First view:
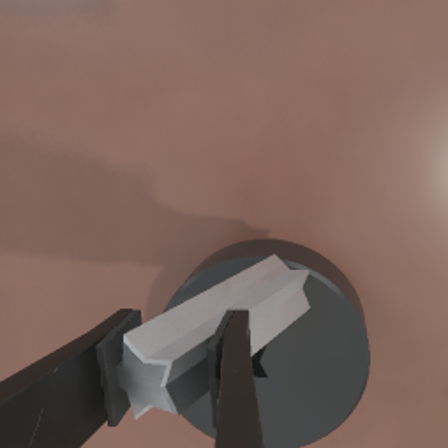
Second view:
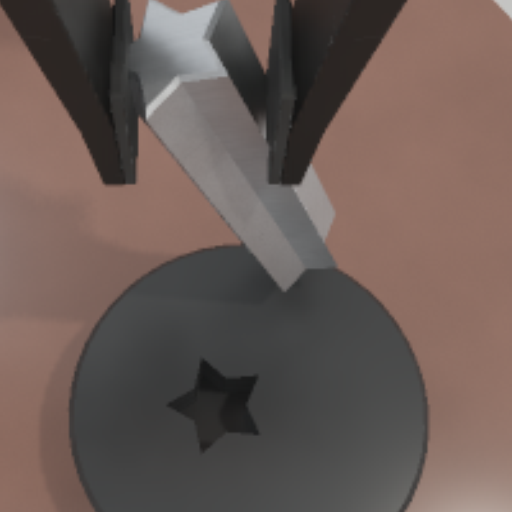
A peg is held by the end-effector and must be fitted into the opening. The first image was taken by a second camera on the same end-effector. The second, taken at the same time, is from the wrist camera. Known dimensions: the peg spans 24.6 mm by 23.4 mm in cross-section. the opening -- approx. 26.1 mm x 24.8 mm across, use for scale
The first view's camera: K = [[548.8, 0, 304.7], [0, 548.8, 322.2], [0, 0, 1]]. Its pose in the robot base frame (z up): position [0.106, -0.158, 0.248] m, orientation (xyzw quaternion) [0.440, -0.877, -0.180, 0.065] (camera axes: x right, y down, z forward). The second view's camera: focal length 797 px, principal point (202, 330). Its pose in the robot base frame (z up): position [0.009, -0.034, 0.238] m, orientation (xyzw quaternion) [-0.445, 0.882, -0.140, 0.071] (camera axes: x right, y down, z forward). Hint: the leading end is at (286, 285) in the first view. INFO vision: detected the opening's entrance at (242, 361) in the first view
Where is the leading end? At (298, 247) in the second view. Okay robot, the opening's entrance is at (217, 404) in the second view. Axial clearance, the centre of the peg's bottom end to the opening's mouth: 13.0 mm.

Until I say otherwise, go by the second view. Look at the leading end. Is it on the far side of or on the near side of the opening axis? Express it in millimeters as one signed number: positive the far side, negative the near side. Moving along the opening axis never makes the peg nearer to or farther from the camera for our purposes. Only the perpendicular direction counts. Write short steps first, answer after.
The second view: leading end at (298, 247), opening at (217, 404)
The first view: leading end at (286, 285), opening at (242, 361)
Let g be the gap along the axis, d the offset away from the second view's camera, and s the offset to the right in the second view
s ≈ 12.2 mm
In the second view it looks 42.8 mm out along the axis: 0.22 g + 0.97 d - 0.13 s = 42.8
In the first view it looks -33.2 mm out along the axis: 0.46 g - 0.88 d - 0.12 s = -33.2
Solving: g = 12.9 mm, d = 42.8 mm
Answer: 42.8

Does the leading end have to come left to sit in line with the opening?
yes

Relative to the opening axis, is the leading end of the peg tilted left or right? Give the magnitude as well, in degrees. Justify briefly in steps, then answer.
Leading end at (298, 247)
50 mm back along its center line: (237, 154)
If it were straight, that would be at (326, 146)
The difference has a component of 85.7 px left
At about 4.88 px/mm, that's 85.7 / 4.88 = 17.6 mm
Its rear end leans asin(17.6 / 50) = 21° that way, so its leading end points right
Answer: right, 21°

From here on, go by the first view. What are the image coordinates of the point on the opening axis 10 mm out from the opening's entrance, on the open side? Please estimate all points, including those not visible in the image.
(239, 371)

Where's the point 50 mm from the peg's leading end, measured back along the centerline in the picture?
(217, 331)

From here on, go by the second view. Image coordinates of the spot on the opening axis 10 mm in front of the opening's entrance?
(218, 396)

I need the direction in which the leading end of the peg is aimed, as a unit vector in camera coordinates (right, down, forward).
[0.36, 0.29, 0.89]

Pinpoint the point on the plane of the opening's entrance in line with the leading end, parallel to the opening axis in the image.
(292, 266)

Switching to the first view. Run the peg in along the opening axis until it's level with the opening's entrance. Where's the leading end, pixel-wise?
(288, 275)

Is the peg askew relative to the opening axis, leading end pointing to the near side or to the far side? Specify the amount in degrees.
near side, 7°
